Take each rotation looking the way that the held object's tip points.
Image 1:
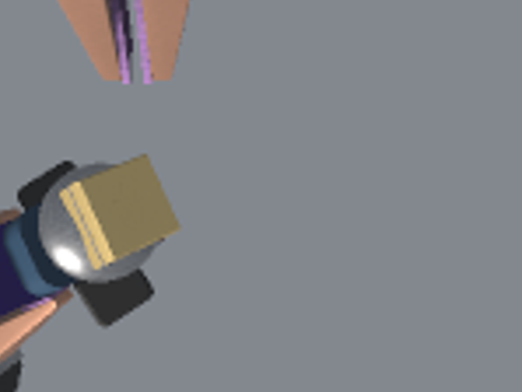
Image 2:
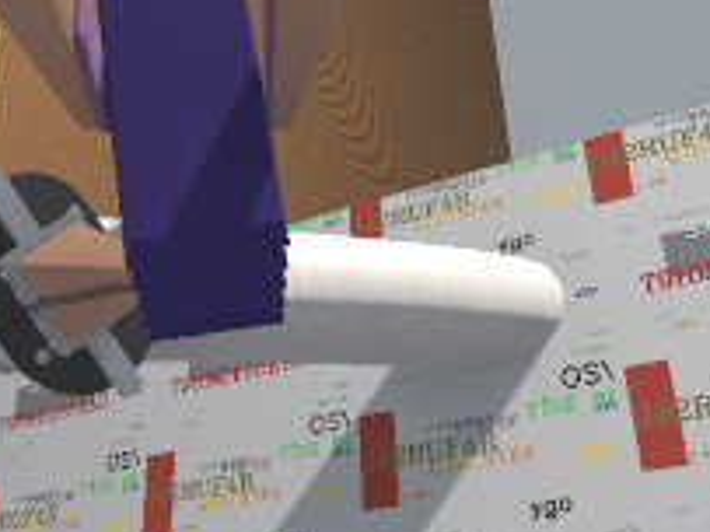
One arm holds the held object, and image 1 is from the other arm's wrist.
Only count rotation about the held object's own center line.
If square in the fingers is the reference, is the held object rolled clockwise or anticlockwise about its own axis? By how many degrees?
anticlockwise, 8.6°
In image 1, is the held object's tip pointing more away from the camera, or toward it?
toward
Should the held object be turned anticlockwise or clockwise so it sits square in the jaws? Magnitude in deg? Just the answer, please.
clockwise, 8.6°
